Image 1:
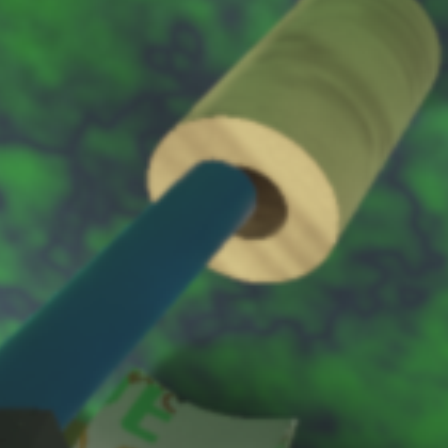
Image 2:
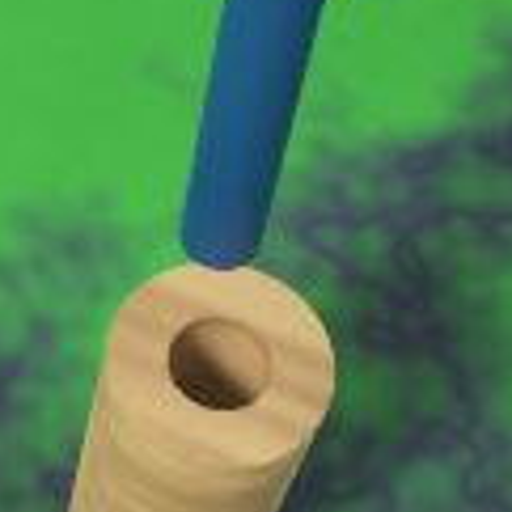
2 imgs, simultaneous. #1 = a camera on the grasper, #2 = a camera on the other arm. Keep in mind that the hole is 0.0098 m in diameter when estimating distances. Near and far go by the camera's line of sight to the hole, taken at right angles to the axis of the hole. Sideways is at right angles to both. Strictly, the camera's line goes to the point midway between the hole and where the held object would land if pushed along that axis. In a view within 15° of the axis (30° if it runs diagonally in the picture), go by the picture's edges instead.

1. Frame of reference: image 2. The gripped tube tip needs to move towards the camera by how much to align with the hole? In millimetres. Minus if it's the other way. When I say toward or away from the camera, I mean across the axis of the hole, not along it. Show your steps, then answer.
Image 2: tip at (220, 235), hole at (220, 363)
Image 1: tip at (220, 192), hole at (244, 203)
Let g be the gap along the axis, d the offset away from image 2's camera, and s the offset to the right in image 2
s ≈ -3.6 mm
In image 2 it looks 10.7 mm out along the axis: 0.47 g + 0.88 d + 0.02 s = 10.7
In image 1 it looks 0.5 mm out along the axis: 0.59 g - 0.8 d + 0.14 s = 0.5
Solving: g = 10.6 mm, d = 6.6 mm
Final answer: 6.6
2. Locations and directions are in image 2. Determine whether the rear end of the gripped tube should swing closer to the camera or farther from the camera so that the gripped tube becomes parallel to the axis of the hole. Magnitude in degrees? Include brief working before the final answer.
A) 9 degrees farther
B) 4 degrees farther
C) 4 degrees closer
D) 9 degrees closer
Tip at (220, 235)
20 mm back along its center line: (252, 93)
If it were straight, that would be at (260, 109)
The difference has a component of 14.2 px farther from the camera
At about 10.5 px/mm, that's 14.2 / 10.5 = 1.4 mm
Its rear end leans asin(1.4 / 20) = 4° that way, so its tip points closer to the camera
Final answer: C
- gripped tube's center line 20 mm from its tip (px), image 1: (135, 279)
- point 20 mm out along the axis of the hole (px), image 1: (171, 296)
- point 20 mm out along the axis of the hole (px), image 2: (258, 257)
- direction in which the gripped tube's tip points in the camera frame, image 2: [0.01, 0.48, 0.88]
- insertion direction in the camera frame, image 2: [-0.01, 0.41, 0.91]
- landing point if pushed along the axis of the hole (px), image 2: (202, 292)
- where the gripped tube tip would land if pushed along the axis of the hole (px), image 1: (256, 148)
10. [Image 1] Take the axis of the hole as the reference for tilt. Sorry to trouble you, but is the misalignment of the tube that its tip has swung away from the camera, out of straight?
Yes
